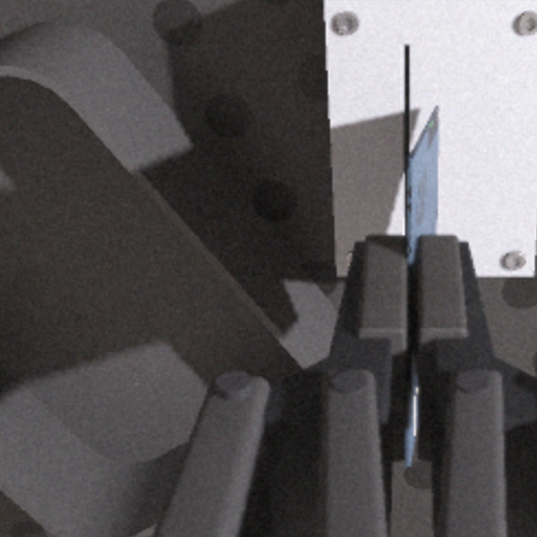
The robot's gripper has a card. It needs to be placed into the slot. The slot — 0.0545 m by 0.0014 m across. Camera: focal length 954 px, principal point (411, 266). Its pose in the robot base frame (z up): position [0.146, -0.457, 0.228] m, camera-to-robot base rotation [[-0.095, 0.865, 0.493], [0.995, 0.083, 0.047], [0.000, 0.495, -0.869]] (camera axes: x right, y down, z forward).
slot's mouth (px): (406, 149)
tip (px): (435, 212)
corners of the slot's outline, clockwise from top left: (403, 49), (409, 49), (409, 240), (404, 240)
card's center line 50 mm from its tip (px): (422, 264)
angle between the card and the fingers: 15°
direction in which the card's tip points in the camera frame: [0.08, -0.26, 0.96]
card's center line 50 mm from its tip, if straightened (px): (441, 320)
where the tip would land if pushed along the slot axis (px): (434, 194)
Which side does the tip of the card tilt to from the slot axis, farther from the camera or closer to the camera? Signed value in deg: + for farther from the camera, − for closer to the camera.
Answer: 15
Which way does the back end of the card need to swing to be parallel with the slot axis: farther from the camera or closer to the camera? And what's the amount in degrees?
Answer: farther, 15°
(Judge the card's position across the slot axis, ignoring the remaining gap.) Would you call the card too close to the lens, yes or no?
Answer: No
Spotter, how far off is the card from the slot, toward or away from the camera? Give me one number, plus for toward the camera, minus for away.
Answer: -12.9 mm
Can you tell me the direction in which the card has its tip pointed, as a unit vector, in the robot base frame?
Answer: [0.24, 0.10, -0.97]
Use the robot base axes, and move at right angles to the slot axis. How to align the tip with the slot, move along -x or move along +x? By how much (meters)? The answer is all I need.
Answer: -x, 0.0119 m
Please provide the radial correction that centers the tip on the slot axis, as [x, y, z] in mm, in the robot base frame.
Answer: [-11.9, -8.6, 0.0]
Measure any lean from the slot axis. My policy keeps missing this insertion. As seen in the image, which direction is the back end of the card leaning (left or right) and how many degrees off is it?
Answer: Left, 4 degrees
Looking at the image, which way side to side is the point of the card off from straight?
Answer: Right
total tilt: 15°
